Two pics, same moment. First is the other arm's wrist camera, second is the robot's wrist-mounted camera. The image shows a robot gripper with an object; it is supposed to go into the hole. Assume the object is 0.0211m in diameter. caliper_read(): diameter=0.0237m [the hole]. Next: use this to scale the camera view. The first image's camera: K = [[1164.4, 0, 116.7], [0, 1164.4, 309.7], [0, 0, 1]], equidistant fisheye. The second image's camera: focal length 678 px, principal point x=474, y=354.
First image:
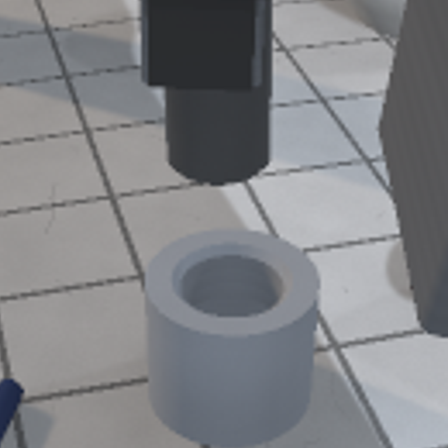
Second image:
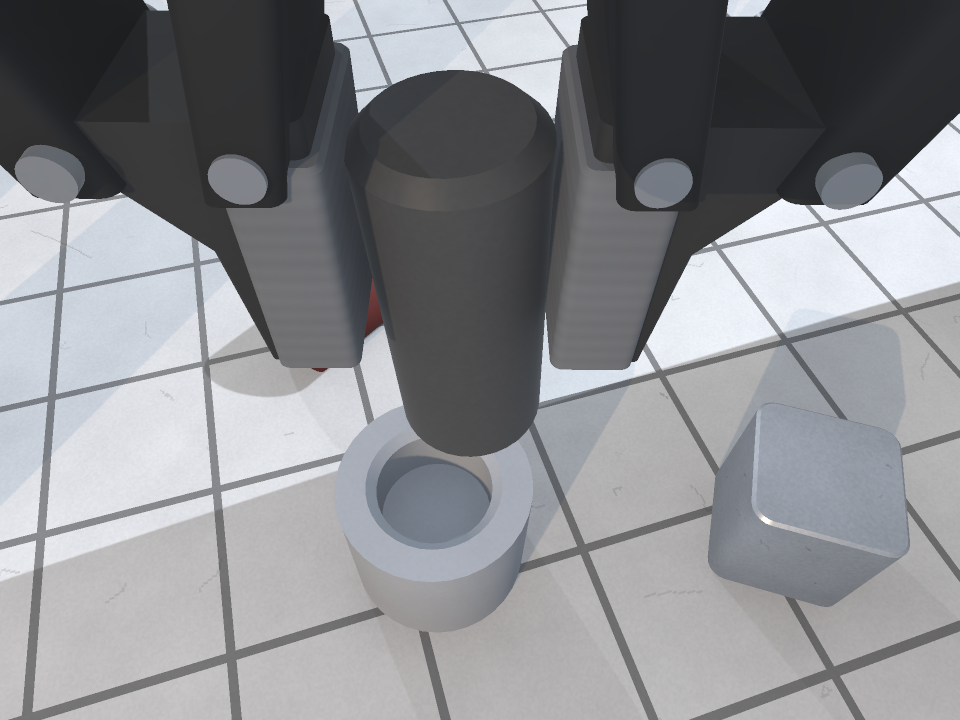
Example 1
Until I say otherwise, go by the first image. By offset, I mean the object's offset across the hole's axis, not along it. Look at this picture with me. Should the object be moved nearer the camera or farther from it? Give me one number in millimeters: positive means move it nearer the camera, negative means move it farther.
-7 mm
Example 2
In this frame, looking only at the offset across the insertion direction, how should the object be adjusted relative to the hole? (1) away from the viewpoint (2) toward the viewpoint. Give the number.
1
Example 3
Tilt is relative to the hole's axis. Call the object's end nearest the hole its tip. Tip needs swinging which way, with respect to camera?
Away from the camera.
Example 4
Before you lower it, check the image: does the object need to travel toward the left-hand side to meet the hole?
No
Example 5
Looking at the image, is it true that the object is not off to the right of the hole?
Yes
